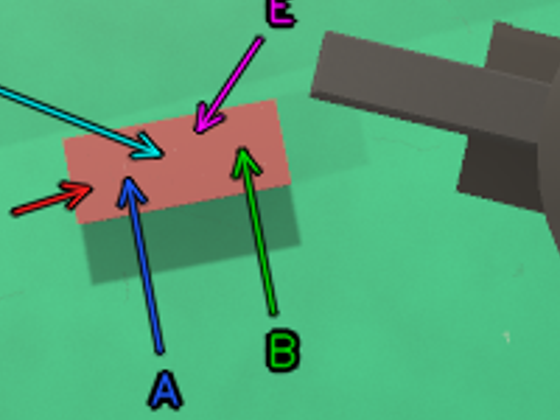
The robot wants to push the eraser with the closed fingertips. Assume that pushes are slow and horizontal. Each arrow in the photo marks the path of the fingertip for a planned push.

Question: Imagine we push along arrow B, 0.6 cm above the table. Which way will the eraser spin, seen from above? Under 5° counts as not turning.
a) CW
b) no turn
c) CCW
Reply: c
